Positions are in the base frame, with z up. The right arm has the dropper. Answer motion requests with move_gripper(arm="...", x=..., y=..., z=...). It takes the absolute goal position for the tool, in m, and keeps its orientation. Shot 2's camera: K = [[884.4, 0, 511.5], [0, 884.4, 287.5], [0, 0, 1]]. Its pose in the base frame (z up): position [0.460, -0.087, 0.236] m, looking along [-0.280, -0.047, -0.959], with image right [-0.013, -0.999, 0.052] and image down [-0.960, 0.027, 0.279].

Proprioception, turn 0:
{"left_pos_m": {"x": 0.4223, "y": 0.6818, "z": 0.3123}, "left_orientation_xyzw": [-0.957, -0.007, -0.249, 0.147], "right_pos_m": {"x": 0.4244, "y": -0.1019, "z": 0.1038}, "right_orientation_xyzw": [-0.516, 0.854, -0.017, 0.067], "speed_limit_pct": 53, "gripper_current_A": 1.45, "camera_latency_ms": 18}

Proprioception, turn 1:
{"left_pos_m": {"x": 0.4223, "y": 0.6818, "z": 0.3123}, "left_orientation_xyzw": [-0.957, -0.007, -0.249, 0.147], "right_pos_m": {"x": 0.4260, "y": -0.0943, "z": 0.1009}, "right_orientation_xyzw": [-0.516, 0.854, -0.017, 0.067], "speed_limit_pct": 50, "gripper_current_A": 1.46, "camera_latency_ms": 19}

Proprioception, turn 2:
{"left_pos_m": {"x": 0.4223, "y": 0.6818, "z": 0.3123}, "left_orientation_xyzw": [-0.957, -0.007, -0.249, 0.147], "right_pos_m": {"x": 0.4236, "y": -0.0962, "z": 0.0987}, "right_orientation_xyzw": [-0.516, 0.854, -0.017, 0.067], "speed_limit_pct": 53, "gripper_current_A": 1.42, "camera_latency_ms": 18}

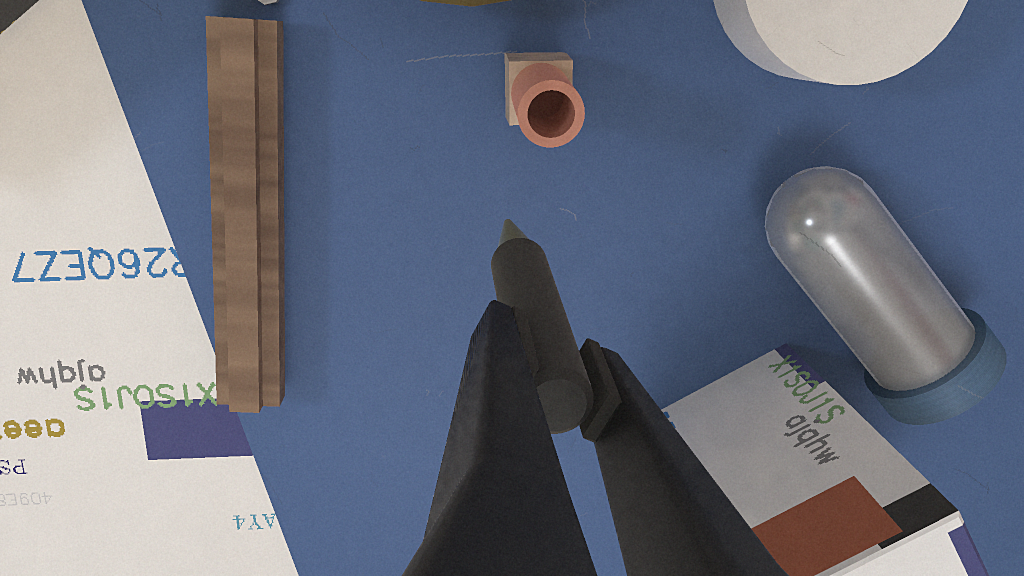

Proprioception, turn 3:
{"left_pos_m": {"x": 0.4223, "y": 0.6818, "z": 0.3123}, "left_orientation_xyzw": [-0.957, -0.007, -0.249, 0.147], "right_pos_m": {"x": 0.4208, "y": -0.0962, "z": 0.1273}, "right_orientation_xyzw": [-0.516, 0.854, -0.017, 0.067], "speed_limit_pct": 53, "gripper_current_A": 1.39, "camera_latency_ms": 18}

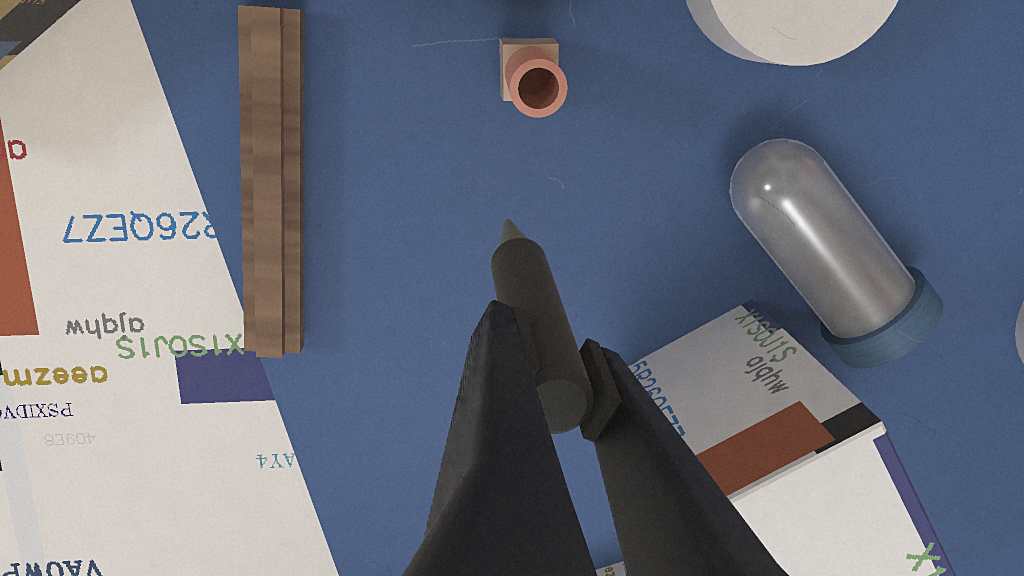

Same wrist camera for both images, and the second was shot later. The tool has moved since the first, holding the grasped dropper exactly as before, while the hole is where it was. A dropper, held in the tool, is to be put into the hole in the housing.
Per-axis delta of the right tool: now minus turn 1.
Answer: {"x": -0.0052, "y": -0.0019, "z": 0.0264}
